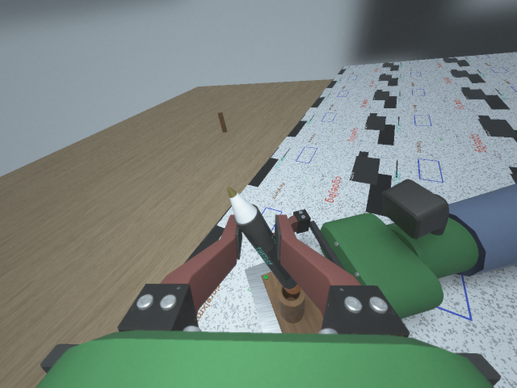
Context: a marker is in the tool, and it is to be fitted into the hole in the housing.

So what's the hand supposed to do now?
Swing the marker's upper end 14 degrees right, pivoting on its leading end. Shift the marker 2.4 mm left. Then push it straight in.
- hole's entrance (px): (290, 291)
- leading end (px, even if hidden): (293, 285)
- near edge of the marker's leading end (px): (293, 293)
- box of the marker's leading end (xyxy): [285, 278, 300, 293]
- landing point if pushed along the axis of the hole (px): (293, 291)
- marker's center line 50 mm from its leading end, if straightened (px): (292, 257)
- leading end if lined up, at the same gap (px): (290, 285)
